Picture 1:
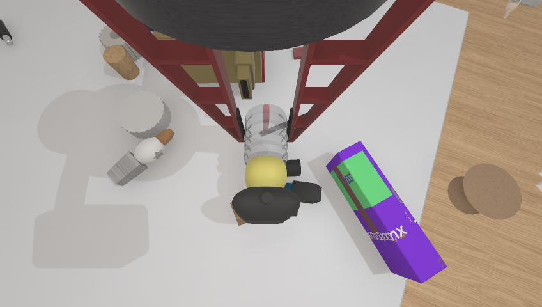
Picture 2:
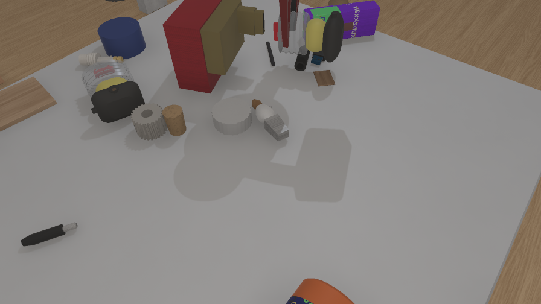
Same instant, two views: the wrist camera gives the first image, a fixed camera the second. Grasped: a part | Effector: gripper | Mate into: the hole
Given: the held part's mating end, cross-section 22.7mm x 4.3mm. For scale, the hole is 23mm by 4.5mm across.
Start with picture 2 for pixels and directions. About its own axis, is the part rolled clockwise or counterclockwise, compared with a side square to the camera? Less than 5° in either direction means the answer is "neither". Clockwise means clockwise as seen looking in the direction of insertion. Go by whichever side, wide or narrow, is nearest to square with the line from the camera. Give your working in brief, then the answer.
Across its tip, its midline runs from (273, 22) to (274, 39)
Square to the camera, that would run from (274, 21) to (273, 41)
So it's rolled about 28° counterclockwise
=> Counterclockwise
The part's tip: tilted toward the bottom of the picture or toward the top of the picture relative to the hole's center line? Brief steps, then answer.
Tip at (273, 31)
50 mm back along its center line: (315, 35)
If it were straight, that would be at (315, 37)
The difference has a component of 1.6 px toward the top of the picture
At about 0.91 px/mm, that's 1.6 / 0.91 = 1.8 mm
Its tail end leans asin(1.8 / 50) = 2° that way, so its tip points toward the bottom of the picture
=> Down
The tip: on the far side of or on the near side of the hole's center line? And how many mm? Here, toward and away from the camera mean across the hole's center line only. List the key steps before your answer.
Picture 2: tip at (273, 31), hole at (263, 22)
Picture 1: tip at (265, 112), hole at (244, 89)
Let g be the gap along the axis, d the offset away from picture 2's camera, and s the offset downward in picture 2
s ≈ 8.0 mm
In picture 2 it looks 13.0 mm out along the axis: 0.97 g + 0.25 d = 13.0
In picture 1 it looks 16.3 mm across the axis (right is positive): 0.91 d - 0.41 s = 16.3
Solving: g = 7.9 mm, d = 21.5 mm
=> Far side, 21.5 mm
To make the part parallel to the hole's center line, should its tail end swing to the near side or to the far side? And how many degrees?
Far side, 1°
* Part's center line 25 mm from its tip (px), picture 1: (265, 142)
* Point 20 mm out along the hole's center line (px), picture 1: (244, 115)
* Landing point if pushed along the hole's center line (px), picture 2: (267, 30)
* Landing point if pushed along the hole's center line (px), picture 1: (265, 102)
